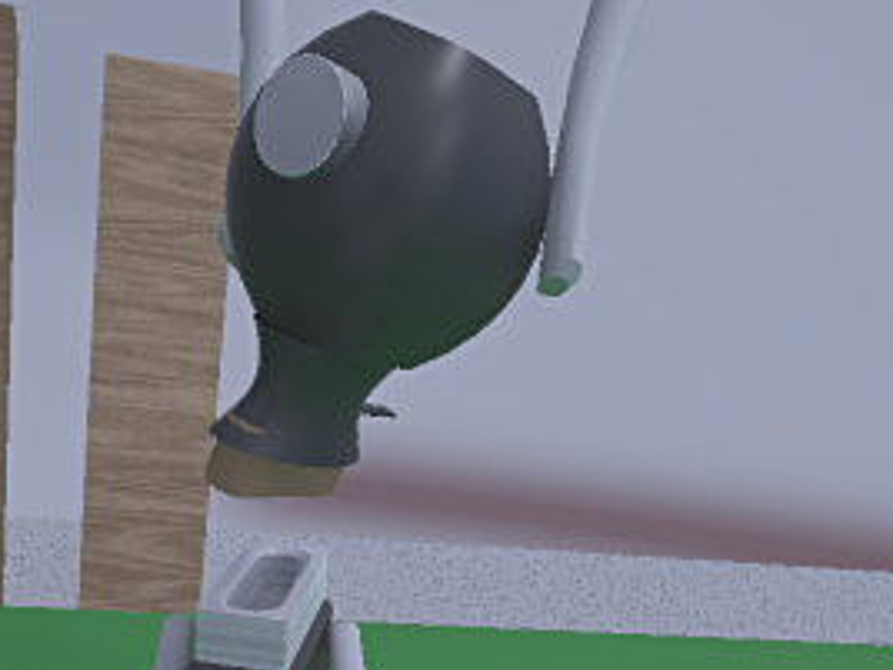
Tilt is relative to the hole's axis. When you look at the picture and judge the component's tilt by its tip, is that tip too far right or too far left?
The tip is too far left.
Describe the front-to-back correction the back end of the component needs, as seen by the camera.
Leaning away from the camera
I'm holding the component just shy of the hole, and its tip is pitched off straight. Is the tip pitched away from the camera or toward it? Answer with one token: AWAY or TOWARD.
AWAY
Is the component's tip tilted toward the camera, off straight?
No.
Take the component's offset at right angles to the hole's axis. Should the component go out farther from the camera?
Yes
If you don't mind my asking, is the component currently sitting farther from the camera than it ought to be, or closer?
closer
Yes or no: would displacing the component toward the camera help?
No
